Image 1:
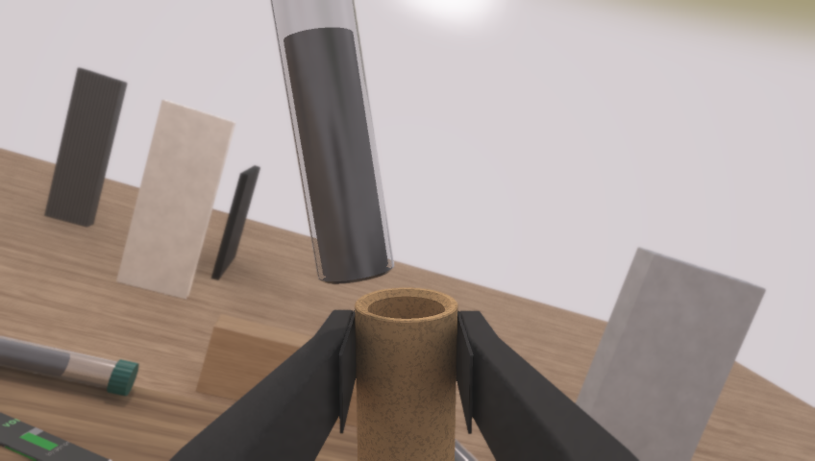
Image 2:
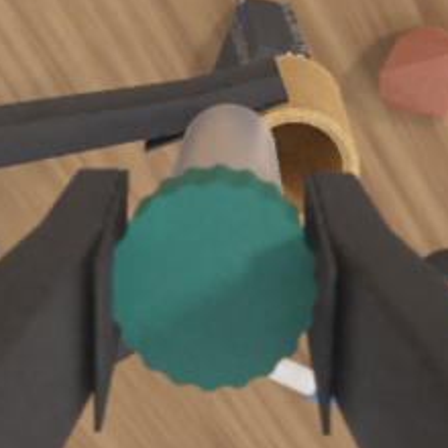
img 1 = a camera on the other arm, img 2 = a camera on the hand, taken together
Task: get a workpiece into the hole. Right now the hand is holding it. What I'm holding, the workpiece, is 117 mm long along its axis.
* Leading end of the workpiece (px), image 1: (356, 274)
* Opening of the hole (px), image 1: (406, 302)
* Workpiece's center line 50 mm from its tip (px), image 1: (327, 93)
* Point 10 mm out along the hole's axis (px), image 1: (406, 271)
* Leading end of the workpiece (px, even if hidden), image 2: (228, 149)
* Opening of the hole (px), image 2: (295, 171)
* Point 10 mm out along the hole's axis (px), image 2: (296, 184)
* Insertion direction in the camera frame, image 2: [0.02, -0.15, 0.99]
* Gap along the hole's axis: 12.3 mm
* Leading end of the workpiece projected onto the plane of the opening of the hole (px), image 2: (229, 134)
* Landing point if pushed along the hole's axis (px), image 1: (357, 316)
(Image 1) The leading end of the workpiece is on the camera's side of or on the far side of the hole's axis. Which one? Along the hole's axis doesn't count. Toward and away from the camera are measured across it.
Camera's side
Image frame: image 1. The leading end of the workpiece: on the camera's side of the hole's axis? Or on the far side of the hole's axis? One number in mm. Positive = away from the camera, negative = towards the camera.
-11.3
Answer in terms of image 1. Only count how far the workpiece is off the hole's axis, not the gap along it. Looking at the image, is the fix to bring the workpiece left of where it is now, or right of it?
The fix is to bring it right.
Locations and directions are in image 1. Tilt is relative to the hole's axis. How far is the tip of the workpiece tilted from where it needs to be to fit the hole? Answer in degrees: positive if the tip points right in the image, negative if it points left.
+8°
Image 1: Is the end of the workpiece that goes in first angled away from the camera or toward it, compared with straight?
toward
